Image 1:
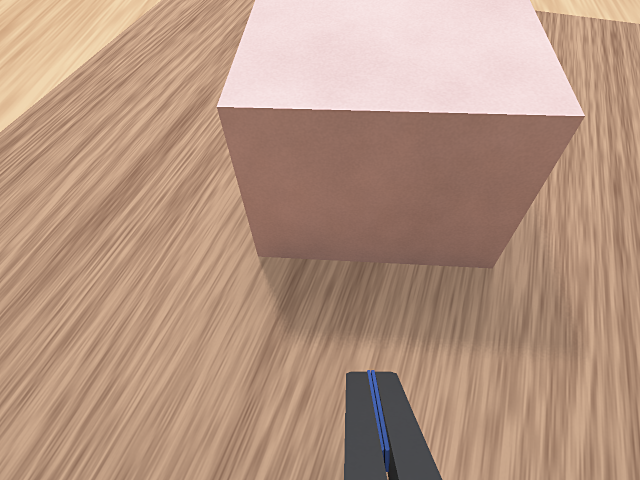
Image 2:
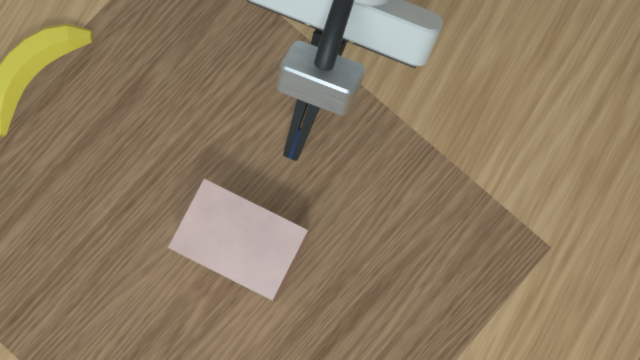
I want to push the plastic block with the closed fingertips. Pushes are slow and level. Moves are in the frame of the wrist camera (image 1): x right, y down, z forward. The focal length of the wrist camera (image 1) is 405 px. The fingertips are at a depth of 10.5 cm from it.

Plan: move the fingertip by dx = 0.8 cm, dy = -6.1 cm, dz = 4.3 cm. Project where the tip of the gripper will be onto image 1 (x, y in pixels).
[377, 173]

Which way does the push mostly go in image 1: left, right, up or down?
up

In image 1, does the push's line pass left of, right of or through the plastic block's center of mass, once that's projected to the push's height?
Through it

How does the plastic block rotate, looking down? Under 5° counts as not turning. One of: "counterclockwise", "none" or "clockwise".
none

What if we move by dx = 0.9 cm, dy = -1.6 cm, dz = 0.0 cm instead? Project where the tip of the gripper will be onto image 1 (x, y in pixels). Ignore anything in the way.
[405, 316]

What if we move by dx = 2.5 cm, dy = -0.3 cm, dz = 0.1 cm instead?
[465, 365]
